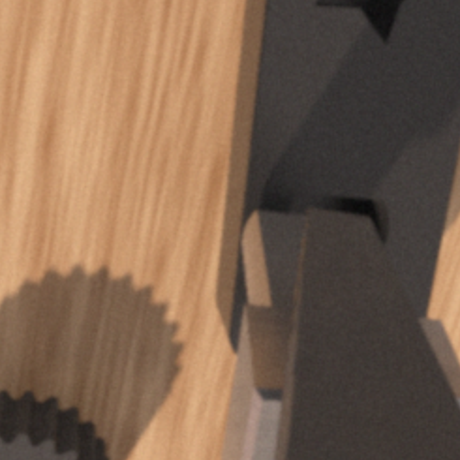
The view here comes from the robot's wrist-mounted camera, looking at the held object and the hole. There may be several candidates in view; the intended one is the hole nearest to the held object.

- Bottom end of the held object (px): [295, 241]
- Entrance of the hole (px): [337, 228]
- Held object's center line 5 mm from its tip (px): [298, 255]
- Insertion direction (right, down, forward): [-0.30, -0.38, 0.88]
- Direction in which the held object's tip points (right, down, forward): [-0.19, -0.56, 0.81]
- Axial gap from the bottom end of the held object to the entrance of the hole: 5.1 mm
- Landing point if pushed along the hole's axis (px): [289, 233]

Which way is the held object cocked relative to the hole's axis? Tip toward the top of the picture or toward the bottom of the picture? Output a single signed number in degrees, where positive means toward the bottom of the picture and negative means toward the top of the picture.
-11

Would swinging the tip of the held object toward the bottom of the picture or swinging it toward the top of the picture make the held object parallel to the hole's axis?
Down

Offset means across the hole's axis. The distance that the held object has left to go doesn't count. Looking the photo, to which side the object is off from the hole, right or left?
Left

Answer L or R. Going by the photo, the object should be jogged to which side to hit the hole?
R

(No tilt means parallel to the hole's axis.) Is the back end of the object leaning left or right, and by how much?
Left, 6°

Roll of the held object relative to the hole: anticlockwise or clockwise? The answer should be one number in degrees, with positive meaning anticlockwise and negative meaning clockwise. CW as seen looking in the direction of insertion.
0
